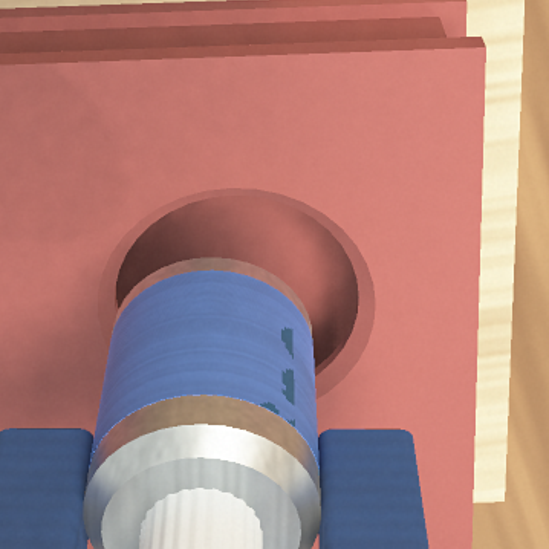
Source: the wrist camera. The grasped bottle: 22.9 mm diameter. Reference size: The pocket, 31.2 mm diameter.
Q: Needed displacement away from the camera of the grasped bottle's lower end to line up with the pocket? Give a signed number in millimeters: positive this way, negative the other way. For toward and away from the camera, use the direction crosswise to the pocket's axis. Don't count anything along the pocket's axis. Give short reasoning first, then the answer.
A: Leading end at (213, 327), pocket at (236, 309)
Gap along the axis ≈ 11.1 mm
Pushed straight in, it lands at (216, 271)
Its miss has a component of 37.0 px toward the camera
Scale that way ≈ 6.7 px/mm
Offset = 37.0 / 6.7 = 5.5 mm
=> +5.5
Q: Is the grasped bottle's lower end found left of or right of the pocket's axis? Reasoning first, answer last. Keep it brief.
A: Leading end at (213, 327), pocket at (236, 309)
Gap along the axis ≈ 11.1 mm
Pushed straight in, it lands at (216, 271)
Its miss has a component of 21.6 px left
Scale that way ≈ 7.95 px/mm
Offset = 21.6 / 7.95 = 2.7 mm
=> Left
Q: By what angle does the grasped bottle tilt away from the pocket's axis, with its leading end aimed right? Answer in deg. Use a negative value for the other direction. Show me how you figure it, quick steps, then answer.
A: Leading end at (213, 327)
20 mm back along its center line: (205, 460)
If it were straight, that would be at (206, 452)
The difference has a component of 0.3 px left
At about 9.89 px/mm, that's 0.3 / 9.89 = 0.0 mm
Its back end leans asin(0.0 / 20) = 0° that way
=> 0
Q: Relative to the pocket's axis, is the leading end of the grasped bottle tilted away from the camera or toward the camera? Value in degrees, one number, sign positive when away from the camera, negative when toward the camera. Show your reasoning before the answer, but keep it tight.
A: If it were straight, the grasped bottle would be seen about 37° from end-on
It's seen about 40° from end-on
Its back end leans 40 - 37 = 3° away from the camera, so its leading end points toward the camera
=> -3
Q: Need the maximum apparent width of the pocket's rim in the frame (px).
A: 246 px
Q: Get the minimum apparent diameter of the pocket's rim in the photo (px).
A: 205 px
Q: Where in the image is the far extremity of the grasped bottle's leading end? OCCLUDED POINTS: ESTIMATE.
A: (211, 390)
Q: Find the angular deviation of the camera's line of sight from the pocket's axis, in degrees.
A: 36°
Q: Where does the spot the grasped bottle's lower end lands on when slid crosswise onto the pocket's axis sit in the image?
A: (235, 367)
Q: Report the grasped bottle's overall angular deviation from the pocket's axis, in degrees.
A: 3°
